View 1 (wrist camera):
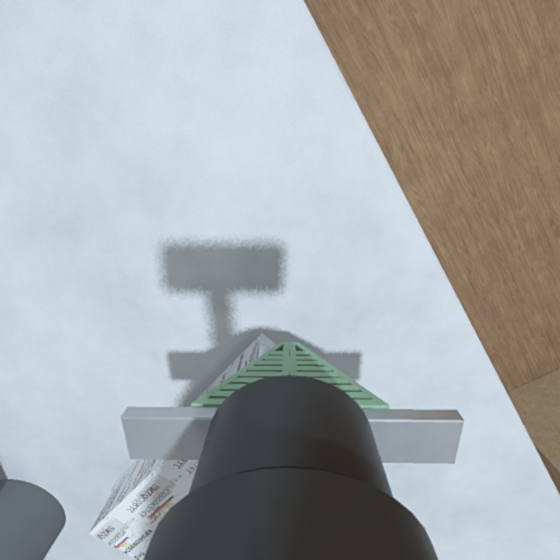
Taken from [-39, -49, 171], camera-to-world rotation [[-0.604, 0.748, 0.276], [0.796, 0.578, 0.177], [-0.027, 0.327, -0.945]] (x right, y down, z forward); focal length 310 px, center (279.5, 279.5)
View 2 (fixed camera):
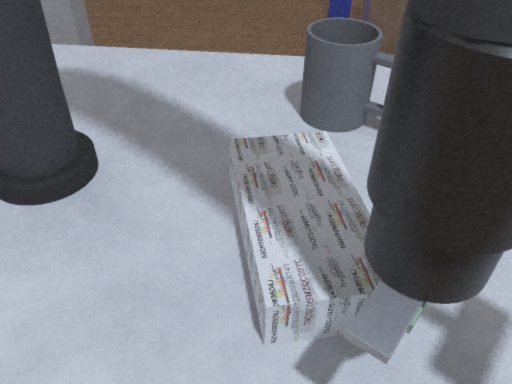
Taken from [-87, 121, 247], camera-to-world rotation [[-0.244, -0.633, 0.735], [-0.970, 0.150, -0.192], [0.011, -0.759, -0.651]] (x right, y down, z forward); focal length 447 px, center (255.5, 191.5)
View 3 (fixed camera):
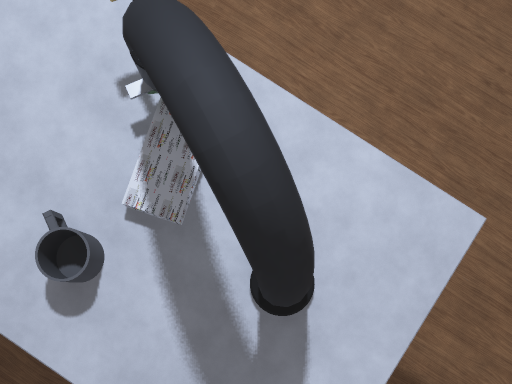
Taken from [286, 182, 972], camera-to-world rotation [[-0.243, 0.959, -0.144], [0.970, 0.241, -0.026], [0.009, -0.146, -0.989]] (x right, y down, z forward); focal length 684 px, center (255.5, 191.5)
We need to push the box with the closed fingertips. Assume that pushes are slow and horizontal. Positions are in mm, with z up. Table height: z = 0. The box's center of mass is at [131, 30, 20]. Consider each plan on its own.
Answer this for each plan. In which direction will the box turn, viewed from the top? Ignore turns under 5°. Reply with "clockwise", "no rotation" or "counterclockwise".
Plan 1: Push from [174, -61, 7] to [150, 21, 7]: counterclockwise
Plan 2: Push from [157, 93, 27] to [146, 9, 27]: clockwise
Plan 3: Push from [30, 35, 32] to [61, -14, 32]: counterclockwise
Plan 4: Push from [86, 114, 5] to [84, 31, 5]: counterclockwise
